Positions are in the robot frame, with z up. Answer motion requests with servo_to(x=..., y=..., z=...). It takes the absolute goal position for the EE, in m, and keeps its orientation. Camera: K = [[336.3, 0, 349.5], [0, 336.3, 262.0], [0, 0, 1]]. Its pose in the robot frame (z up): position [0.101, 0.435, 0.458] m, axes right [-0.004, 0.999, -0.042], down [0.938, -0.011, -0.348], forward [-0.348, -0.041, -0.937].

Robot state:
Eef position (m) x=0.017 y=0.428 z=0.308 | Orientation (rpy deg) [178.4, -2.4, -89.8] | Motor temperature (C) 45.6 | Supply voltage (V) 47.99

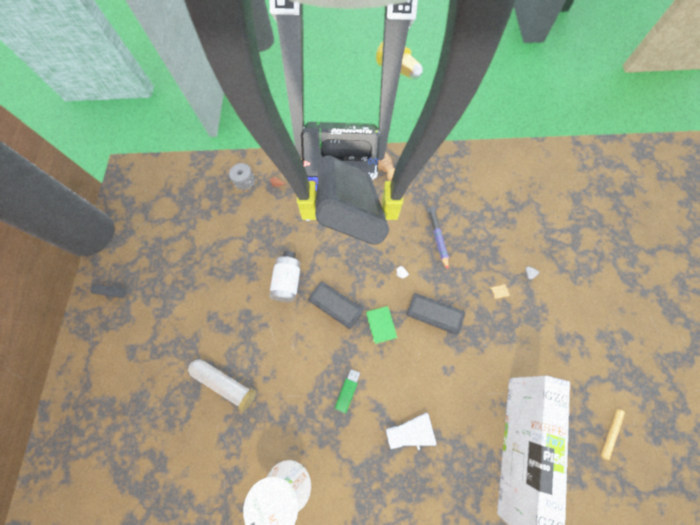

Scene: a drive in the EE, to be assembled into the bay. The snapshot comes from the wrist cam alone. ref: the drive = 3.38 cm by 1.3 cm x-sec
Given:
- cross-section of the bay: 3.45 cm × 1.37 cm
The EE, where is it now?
x=0.017 y=0.428 z=0.308
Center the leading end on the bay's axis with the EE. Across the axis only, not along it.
servo_to(x=0.014, y=0.429, z=0.313)
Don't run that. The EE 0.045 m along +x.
servo_to(x=0.062, y=0.428, z=0.308)
